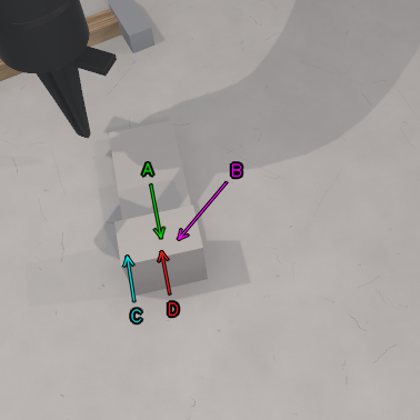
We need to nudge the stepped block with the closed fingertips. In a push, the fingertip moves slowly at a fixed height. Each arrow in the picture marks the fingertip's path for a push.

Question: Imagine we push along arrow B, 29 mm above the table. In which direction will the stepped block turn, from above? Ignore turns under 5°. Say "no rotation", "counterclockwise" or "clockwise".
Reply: clockwise
